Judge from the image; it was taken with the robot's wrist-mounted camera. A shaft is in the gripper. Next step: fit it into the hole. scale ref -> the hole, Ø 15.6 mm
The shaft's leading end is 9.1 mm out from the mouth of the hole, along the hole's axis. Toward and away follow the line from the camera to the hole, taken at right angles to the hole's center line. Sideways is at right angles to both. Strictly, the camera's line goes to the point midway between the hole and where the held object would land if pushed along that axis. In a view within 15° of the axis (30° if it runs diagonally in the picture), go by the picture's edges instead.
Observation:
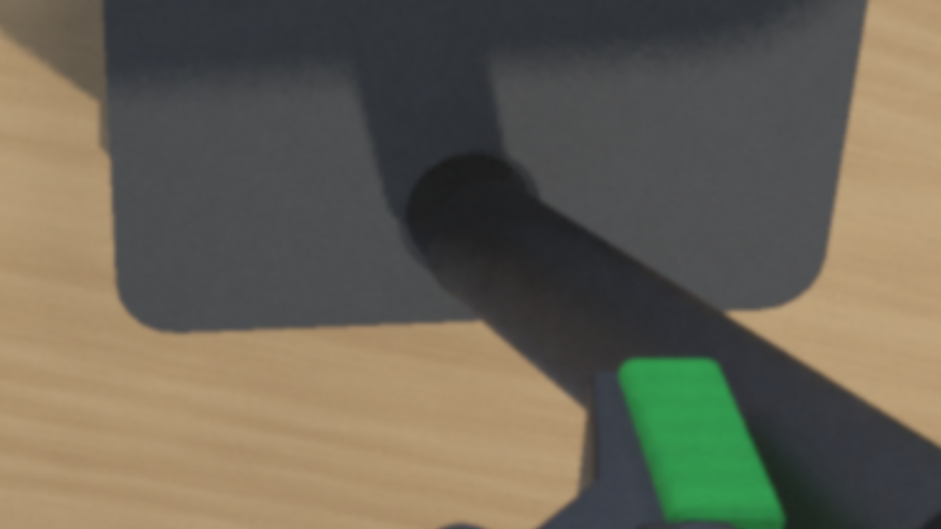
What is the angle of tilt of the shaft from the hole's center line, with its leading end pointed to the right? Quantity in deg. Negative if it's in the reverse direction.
-14
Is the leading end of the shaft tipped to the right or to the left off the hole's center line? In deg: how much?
Left, 14°
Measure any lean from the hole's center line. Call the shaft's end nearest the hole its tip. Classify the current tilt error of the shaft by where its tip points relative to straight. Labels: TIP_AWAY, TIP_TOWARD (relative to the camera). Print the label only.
TIP_AWAY
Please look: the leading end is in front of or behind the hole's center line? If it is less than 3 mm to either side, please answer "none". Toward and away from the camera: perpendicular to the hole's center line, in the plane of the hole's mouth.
none
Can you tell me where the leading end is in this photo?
(486, 241)
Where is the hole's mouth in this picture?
(470, 215)
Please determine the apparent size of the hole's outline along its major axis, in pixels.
128 px
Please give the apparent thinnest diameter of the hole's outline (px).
112 px
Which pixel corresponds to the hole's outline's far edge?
(493, 265)
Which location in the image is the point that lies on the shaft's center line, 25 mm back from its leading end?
(586, 314)
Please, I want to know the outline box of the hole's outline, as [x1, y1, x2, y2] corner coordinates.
[407, 156, 532, 271]
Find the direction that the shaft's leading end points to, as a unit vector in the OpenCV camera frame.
[-0.28, -0.24, 0.93]
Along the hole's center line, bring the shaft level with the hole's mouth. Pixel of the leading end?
(470, 208)
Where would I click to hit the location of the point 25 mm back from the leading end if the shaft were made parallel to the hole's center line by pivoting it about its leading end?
(537, 352)
